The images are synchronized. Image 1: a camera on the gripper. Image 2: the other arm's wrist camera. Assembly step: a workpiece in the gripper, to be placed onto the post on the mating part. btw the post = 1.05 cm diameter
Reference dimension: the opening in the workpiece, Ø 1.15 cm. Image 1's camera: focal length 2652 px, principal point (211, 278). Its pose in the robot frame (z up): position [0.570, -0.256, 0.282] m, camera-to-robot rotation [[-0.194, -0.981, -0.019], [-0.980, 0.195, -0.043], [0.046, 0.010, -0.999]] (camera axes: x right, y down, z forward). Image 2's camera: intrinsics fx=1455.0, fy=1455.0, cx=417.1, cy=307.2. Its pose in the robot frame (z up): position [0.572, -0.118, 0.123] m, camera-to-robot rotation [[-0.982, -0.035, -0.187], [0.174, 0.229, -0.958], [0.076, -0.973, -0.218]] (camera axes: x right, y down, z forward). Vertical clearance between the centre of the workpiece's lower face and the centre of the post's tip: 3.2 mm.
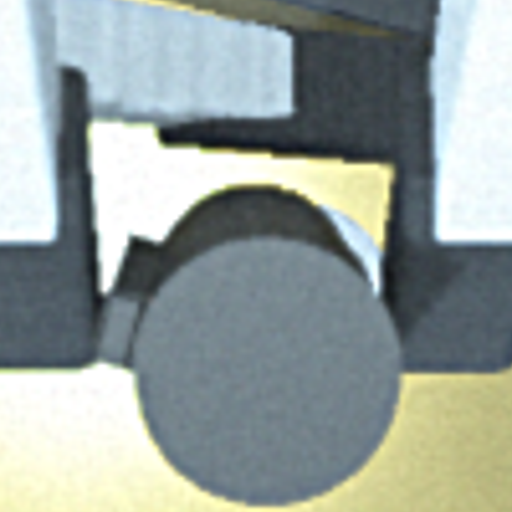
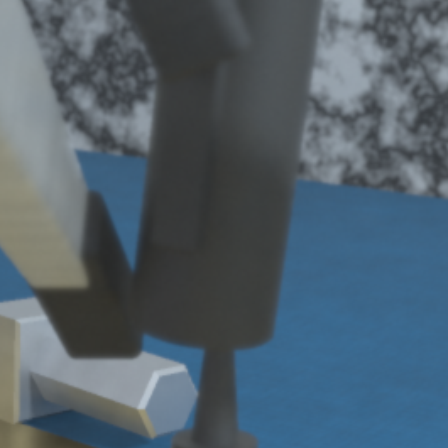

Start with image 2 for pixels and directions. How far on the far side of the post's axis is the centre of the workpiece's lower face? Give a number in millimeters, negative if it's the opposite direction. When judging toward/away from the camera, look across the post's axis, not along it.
-5.6

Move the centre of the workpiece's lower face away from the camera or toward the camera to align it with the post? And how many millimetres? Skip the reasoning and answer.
5.6 mm away

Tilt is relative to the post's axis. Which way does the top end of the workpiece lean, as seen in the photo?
Right

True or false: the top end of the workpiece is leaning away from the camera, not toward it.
False

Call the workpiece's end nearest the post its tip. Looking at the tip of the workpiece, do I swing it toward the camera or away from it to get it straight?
Toward
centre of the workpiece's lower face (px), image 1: (252, 282)
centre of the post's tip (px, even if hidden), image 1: (327, 297)
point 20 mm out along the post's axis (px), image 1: (353, 302)
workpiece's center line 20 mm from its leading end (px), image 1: (257, 313)
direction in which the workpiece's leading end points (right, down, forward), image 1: [0.00, -0.10, 0.99]
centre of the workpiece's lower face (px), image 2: (201, 327)
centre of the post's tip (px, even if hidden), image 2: (219, 343)
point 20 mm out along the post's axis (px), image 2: (228, 161)
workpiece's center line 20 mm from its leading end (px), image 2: (226, 139)
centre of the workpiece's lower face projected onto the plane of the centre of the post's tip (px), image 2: (200, 356)
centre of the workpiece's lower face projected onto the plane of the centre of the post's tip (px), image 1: (250, 282)

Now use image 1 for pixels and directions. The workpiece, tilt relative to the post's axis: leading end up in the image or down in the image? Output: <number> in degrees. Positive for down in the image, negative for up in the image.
-5.2

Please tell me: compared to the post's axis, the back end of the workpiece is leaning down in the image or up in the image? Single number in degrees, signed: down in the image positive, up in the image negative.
5.2
